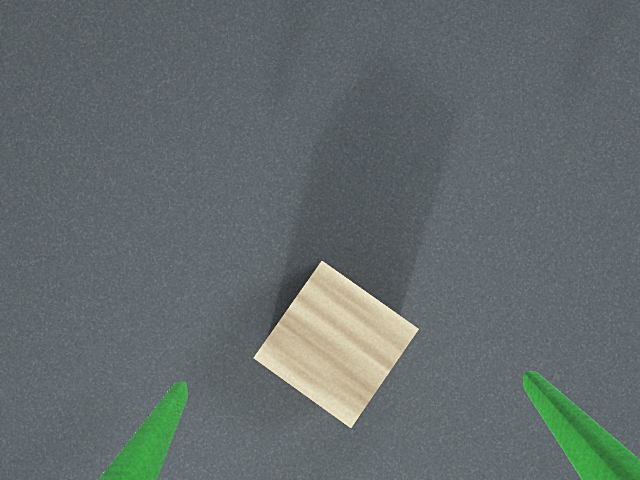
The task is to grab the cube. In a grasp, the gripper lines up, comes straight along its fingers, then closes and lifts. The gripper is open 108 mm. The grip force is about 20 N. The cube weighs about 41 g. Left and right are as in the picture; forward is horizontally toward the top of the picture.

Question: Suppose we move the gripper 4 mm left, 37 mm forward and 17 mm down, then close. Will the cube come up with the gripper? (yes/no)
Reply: no
